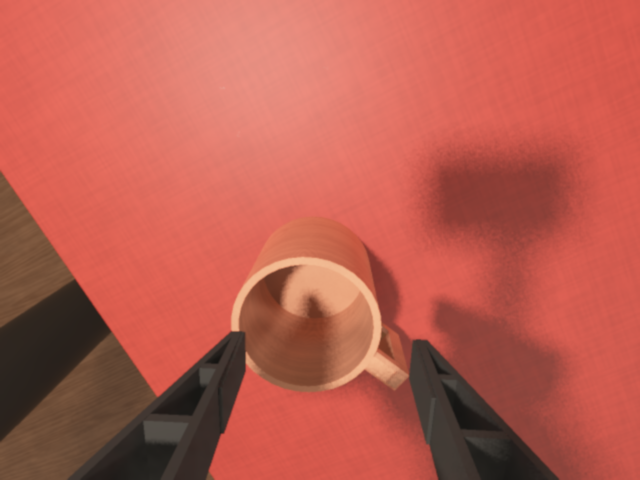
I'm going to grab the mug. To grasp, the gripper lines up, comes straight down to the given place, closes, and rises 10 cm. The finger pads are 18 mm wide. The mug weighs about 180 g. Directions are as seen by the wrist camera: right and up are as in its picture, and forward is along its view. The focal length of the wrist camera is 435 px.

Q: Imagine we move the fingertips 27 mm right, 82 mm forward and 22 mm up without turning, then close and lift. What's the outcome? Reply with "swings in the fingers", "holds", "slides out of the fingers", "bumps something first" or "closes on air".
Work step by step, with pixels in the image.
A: Open fingertips: (316, 277) and (428, 282)
Their height above the table: 28 mm
Way in: clear.
The fingers overlap it by 50 mm from their tips.
Width at the pads: 6 mm
Once gripped, the pads press on it about 10° from head-on.
Weight: about 180 g
Center of mass: (319, 297), 30 mm horizontally from the middle of where it's gripped
The pads can hold that.
Answer: holds

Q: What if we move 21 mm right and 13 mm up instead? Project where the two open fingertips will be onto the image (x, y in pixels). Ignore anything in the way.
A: (300, 319) and (465, 326)

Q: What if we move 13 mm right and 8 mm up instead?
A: (279, 330) and (444, 337)
